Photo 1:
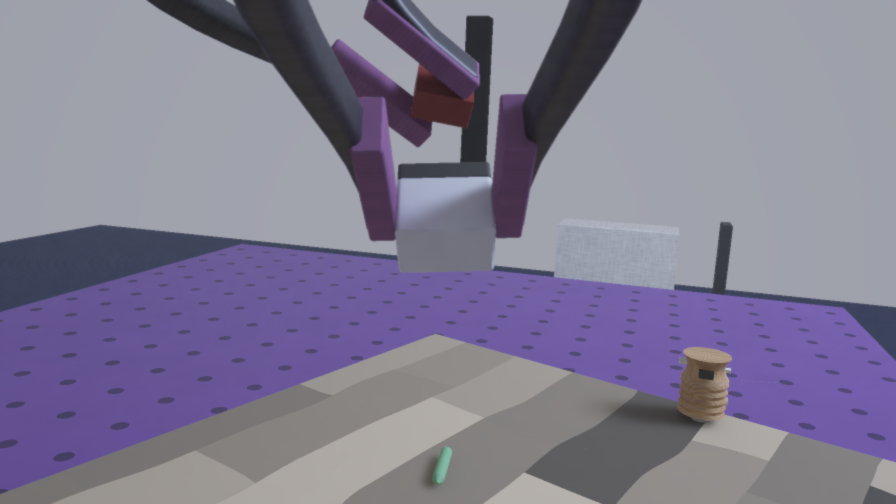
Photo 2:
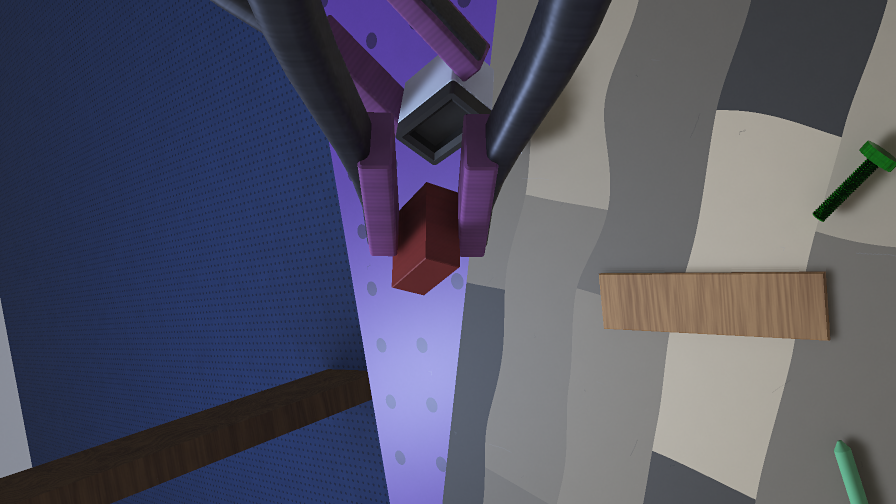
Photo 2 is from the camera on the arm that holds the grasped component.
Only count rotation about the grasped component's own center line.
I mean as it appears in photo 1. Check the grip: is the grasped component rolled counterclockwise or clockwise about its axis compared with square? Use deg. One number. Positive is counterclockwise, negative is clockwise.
29

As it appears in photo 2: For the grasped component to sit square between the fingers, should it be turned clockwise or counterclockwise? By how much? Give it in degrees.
29 degrees counterclockwise

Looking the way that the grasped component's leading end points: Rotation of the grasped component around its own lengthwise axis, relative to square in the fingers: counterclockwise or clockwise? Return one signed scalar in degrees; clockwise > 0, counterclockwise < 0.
29
